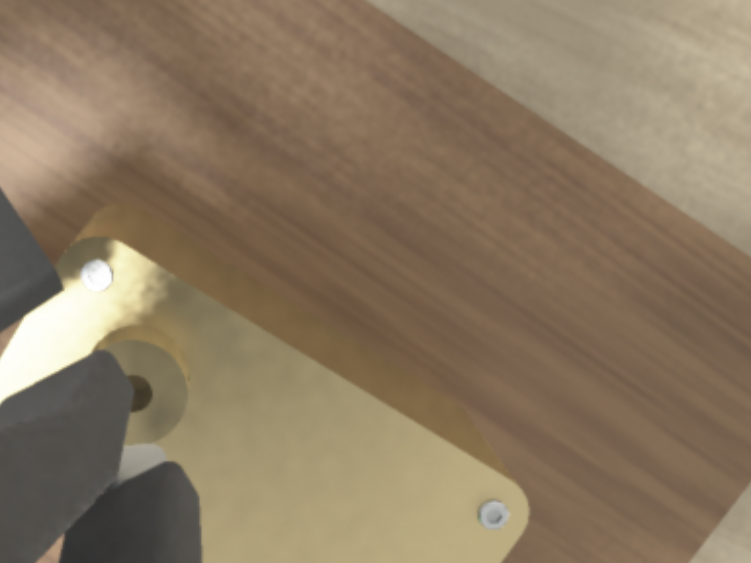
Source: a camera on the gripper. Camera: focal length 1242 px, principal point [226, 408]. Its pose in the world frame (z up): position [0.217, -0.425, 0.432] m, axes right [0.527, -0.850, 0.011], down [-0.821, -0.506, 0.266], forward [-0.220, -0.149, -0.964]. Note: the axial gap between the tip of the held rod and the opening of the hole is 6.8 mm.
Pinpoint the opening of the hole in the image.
[133, 393]
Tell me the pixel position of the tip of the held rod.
[150, 461]
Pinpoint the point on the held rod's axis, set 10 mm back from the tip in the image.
[128, 465]
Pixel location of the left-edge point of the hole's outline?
[114, 389]
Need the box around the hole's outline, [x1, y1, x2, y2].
[113, 374, 152, 412]
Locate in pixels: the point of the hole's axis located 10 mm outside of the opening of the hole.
[128, 414]
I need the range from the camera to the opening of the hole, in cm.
16.4 cm
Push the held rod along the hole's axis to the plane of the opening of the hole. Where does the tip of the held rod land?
[152, 446]
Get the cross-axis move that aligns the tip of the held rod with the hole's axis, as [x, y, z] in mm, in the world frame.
[4.9, 5.9, 0.0]
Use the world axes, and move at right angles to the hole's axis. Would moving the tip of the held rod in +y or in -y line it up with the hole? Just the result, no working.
+y
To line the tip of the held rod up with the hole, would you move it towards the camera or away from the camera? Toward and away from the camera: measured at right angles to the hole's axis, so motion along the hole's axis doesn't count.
towards
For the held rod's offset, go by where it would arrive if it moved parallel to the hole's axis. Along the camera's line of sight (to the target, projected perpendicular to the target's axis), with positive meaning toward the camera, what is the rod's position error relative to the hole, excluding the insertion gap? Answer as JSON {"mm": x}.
{"mm": -6.6}
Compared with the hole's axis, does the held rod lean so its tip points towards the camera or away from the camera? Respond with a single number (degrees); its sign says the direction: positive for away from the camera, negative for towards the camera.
12
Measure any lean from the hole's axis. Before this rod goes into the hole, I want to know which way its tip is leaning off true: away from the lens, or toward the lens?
Away from the lens
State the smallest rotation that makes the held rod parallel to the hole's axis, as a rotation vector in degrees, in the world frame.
[18, -6, 0]
